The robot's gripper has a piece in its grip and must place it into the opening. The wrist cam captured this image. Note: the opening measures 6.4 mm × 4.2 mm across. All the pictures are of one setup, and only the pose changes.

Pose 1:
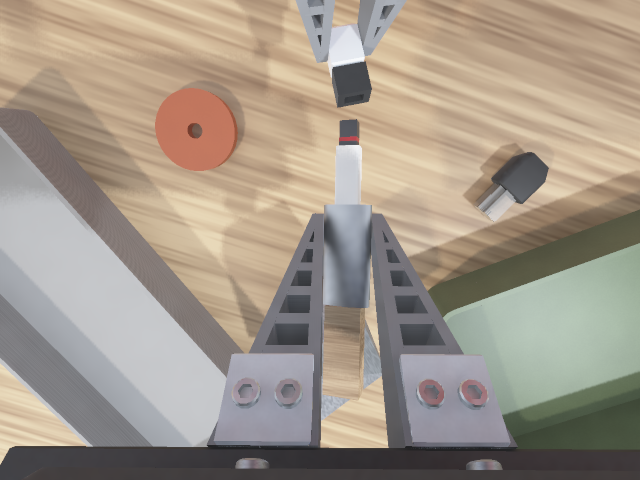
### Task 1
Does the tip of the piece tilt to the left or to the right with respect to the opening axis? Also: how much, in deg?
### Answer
right, 14 degrees
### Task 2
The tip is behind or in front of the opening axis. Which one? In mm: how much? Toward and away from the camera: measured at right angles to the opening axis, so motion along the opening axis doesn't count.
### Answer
0 mm
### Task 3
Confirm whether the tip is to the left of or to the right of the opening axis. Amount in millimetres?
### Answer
left, 3 mm
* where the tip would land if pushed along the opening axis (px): (345, 101)
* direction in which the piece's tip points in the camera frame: [0.02, -1.00, 0.00]

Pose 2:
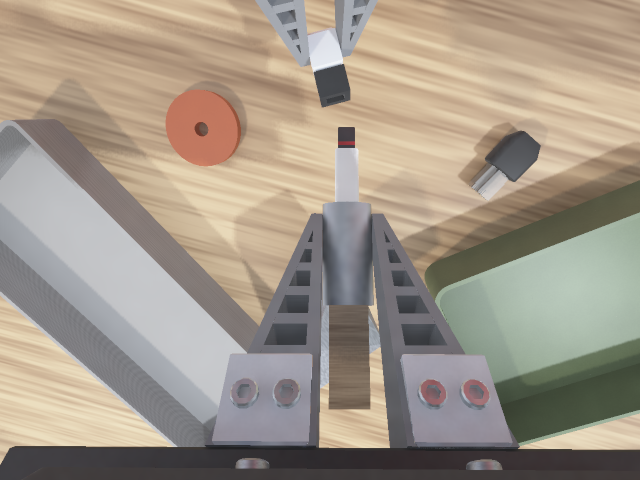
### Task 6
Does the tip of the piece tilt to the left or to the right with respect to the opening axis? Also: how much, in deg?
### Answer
right, 12 degrees
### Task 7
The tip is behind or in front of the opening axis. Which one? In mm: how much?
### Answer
in front, 1 mm
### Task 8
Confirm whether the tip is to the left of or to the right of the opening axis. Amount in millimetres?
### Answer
right, 1 mm
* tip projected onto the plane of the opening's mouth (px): (338, 97)
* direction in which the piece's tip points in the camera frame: [0.00, -0.97, 0.24]

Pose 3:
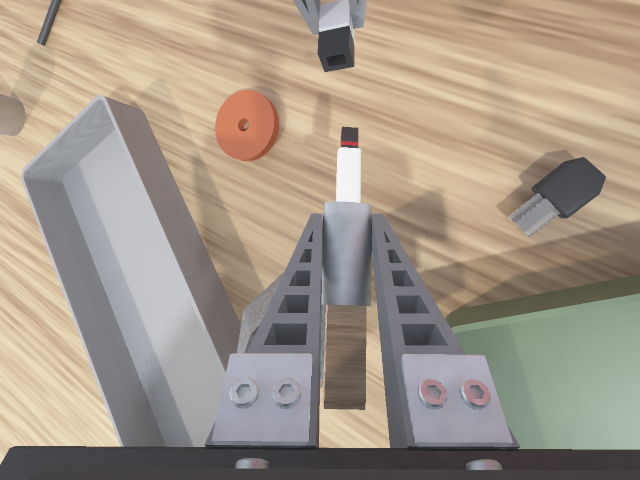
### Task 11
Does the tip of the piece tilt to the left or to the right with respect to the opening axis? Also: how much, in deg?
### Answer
0 degrees
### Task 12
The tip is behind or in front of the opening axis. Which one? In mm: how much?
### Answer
behind, 10 mm
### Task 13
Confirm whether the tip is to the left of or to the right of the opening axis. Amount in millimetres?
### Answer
right, 5 mm
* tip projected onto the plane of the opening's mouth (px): (350, 81)
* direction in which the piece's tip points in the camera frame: [0.04, -0.97, 0.24]

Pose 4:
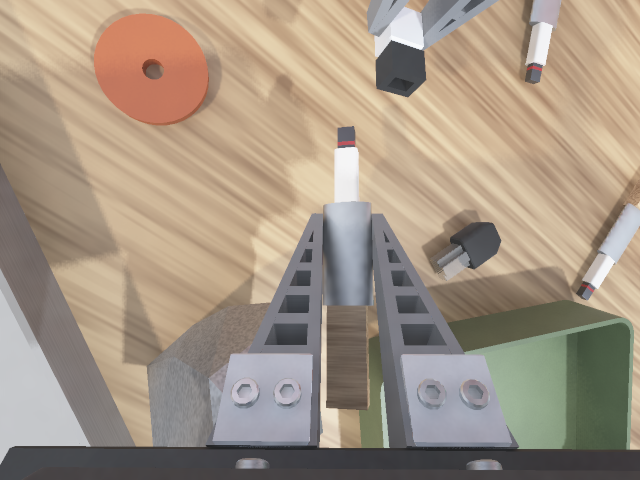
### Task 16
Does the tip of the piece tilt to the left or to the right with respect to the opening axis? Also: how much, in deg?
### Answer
0 degrees
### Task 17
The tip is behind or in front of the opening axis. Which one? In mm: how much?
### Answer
behind, 22 mm
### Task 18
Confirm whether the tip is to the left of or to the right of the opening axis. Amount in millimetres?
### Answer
left, 17 mm
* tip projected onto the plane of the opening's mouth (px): (346, 128)
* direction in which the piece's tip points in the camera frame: [0.01, -0.97, 0.23]

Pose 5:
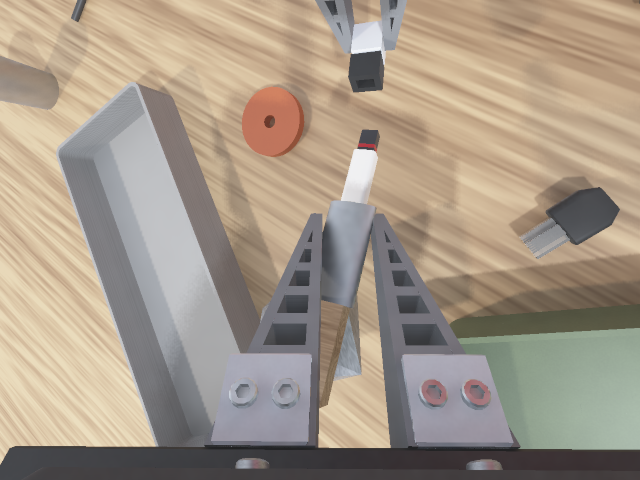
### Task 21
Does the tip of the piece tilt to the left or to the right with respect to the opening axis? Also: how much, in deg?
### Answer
right, 8 degrees
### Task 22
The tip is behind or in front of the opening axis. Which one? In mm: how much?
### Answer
behind, 3 mm
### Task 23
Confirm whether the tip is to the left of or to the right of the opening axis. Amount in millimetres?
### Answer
right, 3 mm
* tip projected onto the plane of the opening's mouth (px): (375, 89)
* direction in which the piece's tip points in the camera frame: [0.25, -0.94, 0.24]

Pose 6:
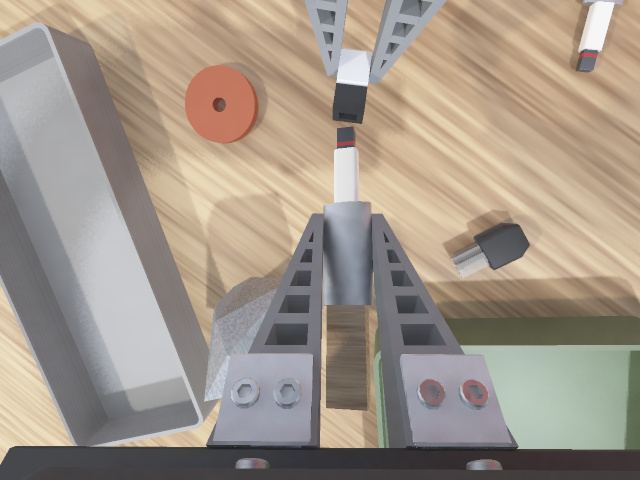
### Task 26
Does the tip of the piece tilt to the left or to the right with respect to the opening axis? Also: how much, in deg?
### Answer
left, 8 degrees
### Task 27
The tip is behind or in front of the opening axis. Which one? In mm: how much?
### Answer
0 mm
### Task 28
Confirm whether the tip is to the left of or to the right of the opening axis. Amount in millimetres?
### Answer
0 mm
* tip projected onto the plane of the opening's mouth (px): (348, 116)
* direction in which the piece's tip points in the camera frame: [0.00, -0.97, 0.24]
